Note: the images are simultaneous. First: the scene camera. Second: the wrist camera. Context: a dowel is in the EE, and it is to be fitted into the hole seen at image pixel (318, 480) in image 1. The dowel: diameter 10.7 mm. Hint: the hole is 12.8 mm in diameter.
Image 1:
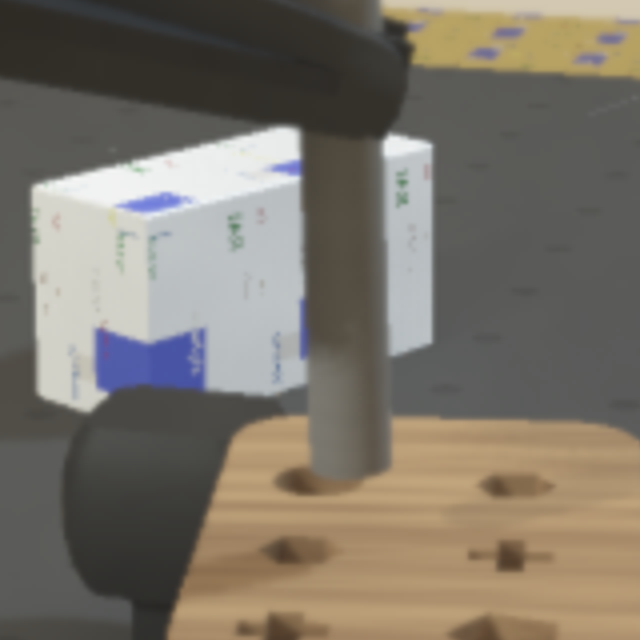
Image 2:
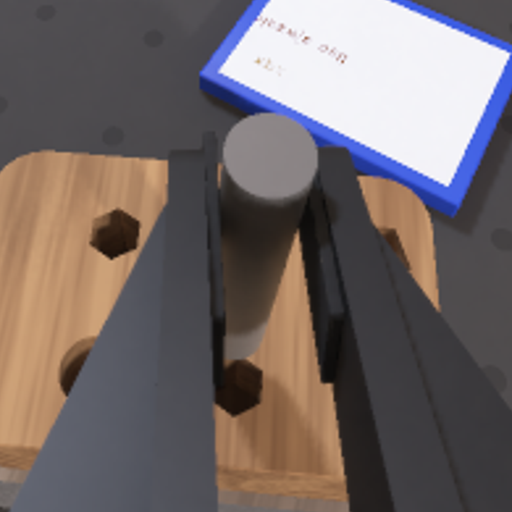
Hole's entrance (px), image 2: (93, 371)
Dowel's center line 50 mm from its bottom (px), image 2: (257, 216)
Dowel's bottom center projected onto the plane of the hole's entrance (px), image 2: (232, 348)
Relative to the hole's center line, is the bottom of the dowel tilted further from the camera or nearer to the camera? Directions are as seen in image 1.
Further
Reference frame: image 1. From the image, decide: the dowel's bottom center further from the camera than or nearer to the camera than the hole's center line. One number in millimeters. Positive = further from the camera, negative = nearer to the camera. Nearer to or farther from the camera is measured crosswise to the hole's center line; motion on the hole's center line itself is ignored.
-26.1
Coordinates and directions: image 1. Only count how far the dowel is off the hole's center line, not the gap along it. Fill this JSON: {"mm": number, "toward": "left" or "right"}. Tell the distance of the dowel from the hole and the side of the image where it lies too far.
{"mm": 4.4, "toward": "right"}
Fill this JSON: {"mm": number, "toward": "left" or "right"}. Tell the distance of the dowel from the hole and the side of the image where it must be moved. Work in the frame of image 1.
{"mm": 4.4, "toward": "left"}
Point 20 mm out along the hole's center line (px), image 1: (317, 343)
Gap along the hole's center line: 11.6 mm
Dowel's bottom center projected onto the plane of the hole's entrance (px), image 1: (350, 548)
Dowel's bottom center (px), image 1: (350, 465)
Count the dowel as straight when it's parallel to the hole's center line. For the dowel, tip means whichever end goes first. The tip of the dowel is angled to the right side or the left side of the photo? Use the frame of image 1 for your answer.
It is angled to the right side.
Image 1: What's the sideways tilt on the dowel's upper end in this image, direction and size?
Left, 2°
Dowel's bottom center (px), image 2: (234, 328)
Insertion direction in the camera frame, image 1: [0.00, 0.94, 0.33]
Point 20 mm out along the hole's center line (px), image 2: (80, 337)
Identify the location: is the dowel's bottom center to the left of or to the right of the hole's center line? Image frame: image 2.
Right
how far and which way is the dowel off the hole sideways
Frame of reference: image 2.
26.4 mm right
